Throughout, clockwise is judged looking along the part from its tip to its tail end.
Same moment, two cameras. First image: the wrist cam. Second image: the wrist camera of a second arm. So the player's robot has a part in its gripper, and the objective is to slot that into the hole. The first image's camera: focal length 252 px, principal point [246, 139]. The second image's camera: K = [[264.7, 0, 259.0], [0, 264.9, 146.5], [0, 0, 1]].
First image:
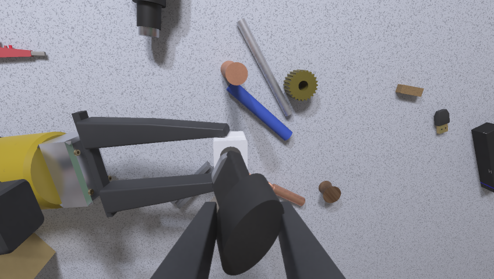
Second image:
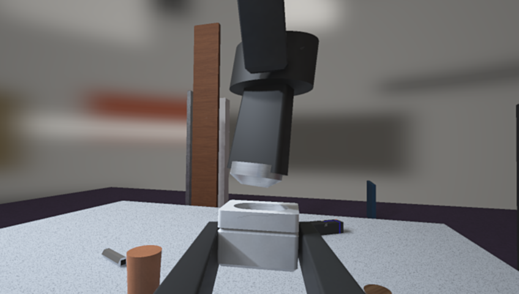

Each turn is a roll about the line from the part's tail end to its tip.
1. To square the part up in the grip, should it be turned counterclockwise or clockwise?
Clockwise
